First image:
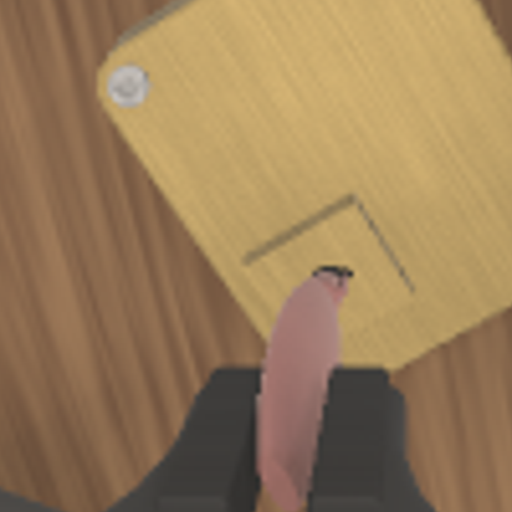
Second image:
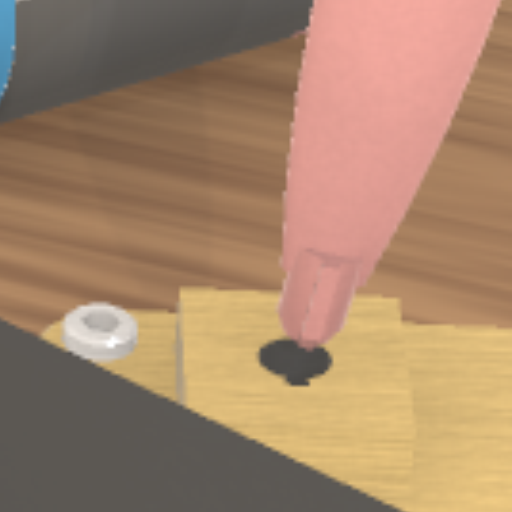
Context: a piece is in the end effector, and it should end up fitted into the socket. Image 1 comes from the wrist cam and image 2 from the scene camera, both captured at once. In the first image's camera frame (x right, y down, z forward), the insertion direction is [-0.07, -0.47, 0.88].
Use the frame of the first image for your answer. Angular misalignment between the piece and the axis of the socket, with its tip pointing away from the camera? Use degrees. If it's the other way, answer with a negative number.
8
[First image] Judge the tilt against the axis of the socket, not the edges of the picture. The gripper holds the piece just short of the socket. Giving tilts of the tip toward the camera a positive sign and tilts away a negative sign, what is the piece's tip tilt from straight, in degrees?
-8°
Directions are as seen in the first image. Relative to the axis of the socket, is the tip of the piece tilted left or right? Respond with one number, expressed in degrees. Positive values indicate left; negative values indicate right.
-4
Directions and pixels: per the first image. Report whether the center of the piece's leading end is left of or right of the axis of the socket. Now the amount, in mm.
0.5 mm left
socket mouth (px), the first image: [329, 283]
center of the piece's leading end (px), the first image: [325, 287]
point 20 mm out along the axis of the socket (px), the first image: [331, 338]
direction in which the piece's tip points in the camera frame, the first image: [0.00, -0.35, 0.94]
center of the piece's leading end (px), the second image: [306, 330]
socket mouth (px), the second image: [294, 358]
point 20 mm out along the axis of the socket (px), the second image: [319, 144]
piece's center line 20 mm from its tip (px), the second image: [369, 120]
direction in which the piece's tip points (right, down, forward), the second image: [-0.15, 0.80, 0.58]
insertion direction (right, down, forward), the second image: [0.00, 0.82, 0.57]
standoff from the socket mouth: 2.5 mm
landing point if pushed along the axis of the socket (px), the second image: [303, 357]
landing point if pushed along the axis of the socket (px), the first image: [325, 280]
